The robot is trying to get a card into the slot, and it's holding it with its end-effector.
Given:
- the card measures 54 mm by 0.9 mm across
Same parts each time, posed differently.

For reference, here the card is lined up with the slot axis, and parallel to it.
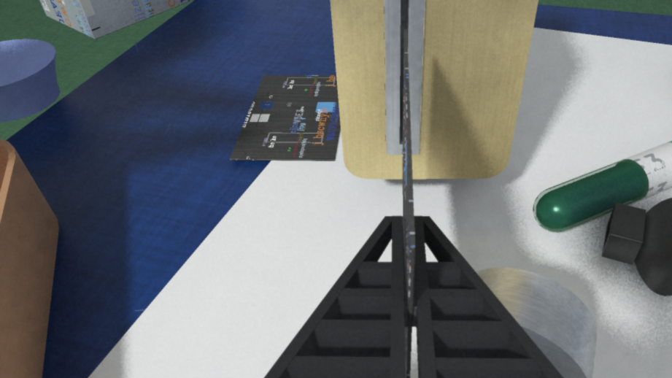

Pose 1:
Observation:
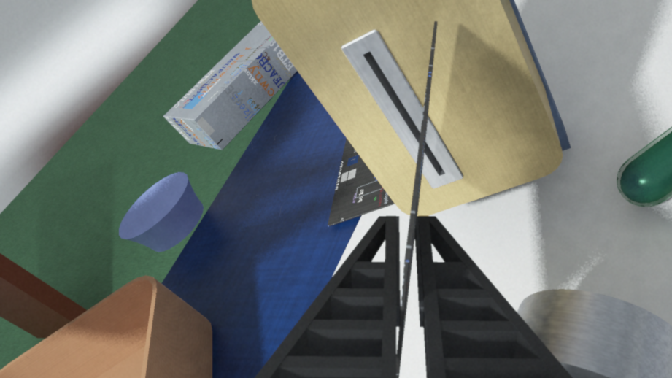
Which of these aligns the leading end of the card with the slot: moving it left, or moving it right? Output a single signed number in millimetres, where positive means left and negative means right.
7
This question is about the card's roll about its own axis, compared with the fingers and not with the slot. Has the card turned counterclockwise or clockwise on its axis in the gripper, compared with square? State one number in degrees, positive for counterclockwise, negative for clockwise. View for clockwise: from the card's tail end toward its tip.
-2
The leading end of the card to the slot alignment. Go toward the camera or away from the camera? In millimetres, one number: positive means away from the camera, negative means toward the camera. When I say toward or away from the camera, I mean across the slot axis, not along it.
11
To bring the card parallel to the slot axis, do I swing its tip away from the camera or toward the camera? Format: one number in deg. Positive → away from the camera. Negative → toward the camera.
2
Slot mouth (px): (407, 119)
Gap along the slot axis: 6 mm

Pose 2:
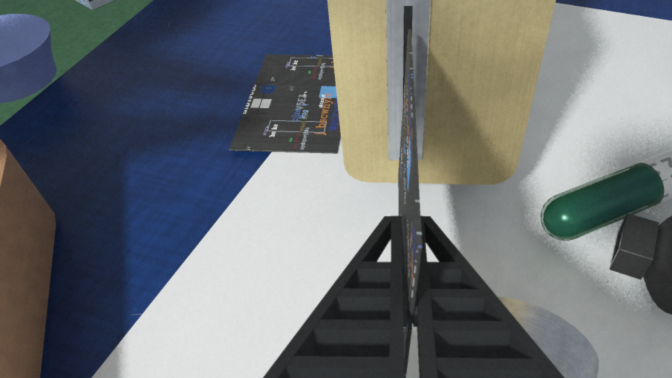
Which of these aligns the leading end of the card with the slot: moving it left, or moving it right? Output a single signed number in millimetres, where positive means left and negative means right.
-1
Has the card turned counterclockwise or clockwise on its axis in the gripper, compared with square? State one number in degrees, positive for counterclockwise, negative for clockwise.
-3
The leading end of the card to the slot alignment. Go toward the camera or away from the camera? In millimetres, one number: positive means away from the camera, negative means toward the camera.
-3
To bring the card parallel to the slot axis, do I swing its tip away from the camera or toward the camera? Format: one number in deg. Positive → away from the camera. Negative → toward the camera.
-5
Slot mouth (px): (406, 86)
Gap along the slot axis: 8 mm

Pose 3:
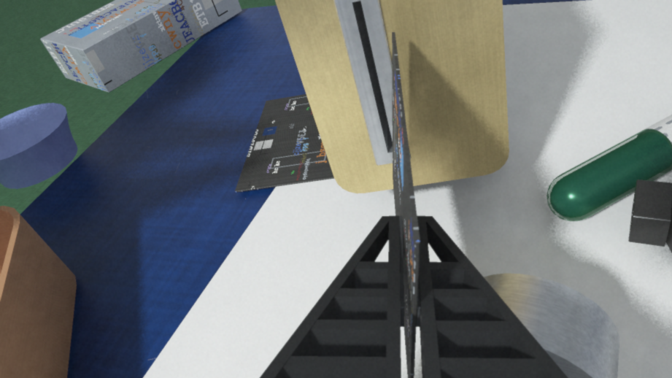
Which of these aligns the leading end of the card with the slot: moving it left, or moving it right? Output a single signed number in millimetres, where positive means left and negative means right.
6
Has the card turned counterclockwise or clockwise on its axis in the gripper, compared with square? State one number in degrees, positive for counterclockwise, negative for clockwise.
0
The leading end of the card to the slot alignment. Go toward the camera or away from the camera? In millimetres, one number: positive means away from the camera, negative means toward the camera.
-6
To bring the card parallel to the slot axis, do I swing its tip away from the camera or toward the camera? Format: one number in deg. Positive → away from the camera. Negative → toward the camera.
-1
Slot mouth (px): (375, 84)
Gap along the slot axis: 7 mm

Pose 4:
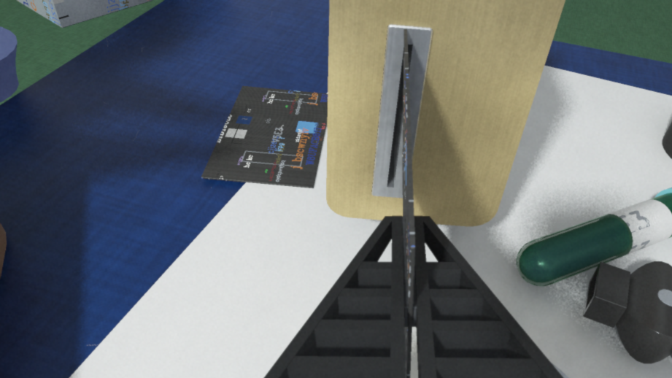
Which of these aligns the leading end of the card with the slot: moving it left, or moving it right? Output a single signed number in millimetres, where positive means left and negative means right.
2
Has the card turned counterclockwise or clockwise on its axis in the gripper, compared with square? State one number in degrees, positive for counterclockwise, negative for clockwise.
0
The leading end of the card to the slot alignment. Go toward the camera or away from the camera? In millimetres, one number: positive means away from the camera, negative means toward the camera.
5
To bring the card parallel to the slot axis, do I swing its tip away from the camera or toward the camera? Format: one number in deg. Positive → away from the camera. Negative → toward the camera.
0
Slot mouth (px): (398, 123)
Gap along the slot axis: 0 mm

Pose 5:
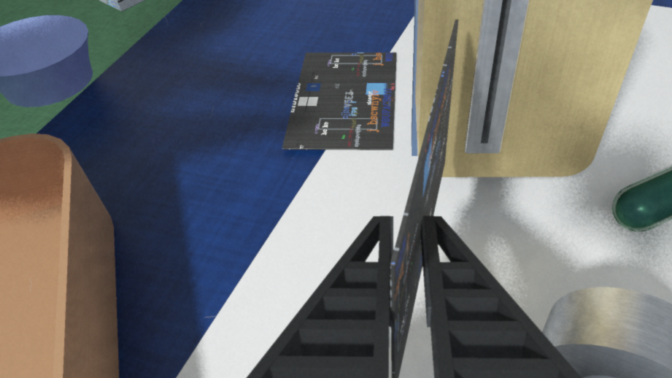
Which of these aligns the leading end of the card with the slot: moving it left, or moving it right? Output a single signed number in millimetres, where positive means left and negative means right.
-15
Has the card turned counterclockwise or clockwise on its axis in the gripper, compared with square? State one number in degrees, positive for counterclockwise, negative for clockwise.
0
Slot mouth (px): (494, 77)
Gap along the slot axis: 10 mm
